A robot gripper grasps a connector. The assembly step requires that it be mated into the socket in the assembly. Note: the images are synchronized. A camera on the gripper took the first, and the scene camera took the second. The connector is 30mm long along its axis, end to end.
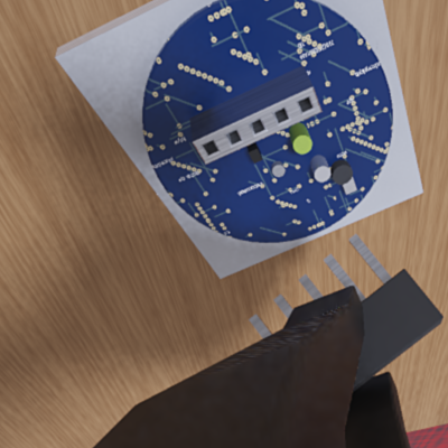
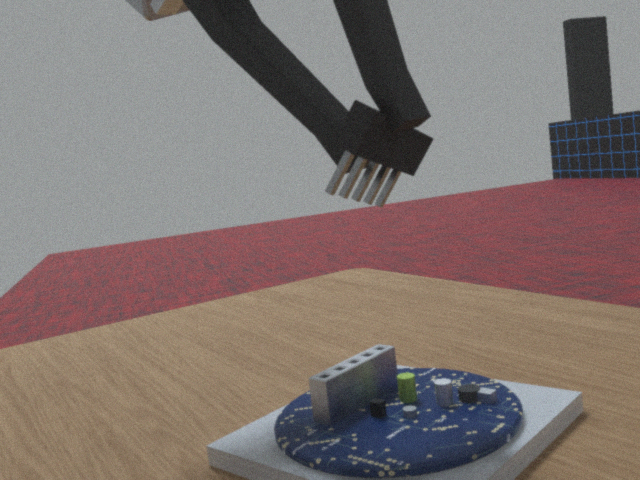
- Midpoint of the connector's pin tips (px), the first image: (302, 278)
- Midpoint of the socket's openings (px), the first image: (257, 127)
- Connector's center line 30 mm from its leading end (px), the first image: (375, 371)
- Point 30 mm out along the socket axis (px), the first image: (272, 181)
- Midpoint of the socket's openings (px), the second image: (353, 360)
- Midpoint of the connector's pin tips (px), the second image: (355, 200)
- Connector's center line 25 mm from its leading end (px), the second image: (389, 134)
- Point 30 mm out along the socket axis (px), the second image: (343, 279)
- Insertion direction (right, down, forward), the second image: [0.12, 0.99, 0.10]
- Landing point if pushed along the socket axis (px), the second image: (374, 365)
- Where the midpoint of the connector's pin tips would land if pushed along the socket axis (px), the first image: (269, 158)
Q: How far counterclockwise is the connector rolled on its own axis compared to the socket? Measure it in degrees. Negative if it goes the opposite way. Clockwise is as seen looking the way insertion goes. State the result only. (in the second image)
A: 4
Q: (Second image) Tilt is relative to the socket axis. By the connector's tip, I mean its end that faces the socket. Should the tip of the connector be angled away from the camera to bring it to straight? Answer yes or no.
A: no
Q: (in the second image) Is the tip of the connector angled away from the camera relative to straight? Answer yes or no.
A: yes
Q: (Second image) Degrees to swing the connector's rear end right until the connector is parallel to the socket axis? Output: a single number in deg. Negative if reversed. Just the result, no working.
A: -34
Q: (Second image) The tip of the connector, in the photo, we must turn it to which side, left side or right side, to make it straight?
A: right
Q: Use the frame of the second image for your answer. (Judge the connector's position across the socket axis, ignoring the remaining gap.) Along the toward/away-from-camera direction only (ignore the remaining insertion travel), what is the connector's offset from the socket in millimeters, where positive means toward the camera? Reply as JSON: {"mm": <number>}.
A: {"mm": 7.4}
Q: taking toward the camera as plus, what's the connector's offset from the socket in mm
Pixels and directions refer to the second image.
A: +7.4 mm
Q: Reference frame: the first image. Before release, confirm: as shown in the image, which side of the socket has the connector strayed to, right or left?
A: Right
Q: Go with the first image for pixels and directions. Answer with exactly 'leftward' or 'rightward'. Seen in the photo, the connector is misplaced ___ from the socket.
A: rightward
